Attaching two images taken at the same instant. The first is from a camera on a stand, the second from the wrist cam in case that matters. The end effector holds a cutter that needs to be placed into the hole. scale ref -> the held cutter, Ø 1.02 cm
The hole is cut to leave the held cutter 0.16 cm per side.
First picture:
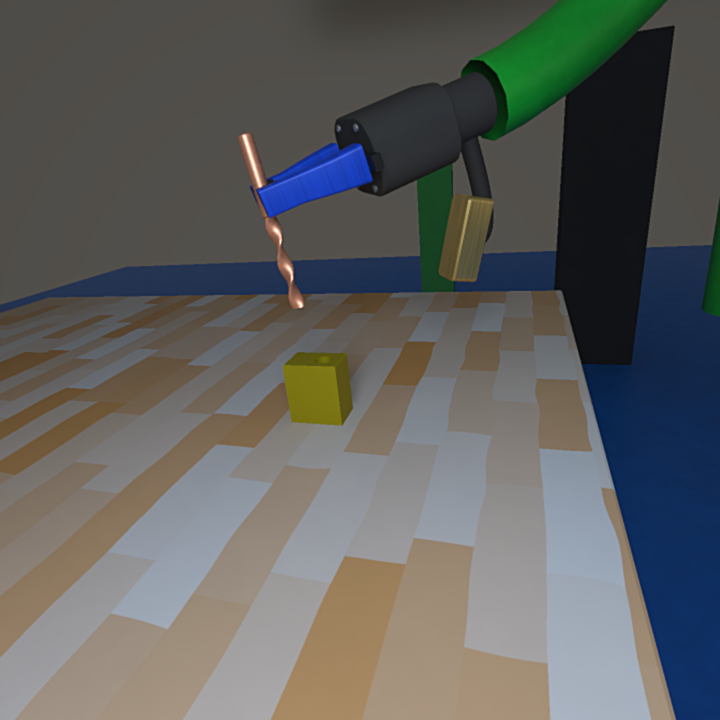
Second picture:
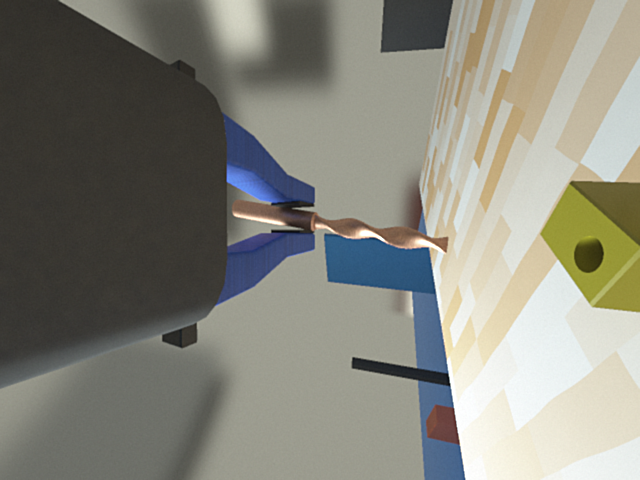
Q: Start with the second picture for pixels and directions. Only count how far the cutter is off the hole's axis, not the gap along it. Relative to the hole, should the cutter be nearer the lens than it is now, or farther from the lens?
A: Nearer
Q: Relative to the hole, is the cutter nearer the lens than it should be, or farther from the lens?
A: Farther
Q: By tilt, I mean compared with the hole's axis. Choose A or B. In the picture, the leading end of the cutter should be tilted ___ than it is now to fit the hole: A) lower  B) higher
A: B
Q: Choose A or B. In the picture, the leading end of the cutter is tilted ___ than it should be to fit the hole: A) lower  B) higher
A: A
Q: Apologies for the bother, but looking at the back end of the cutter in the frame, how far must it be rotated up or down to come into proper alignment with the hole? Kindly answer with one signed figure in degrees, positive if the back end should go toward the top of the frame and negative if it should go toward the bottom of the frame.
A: -6°
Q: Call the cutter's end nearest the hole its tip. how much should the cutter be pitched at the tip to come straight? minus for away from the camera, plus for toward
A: -8°
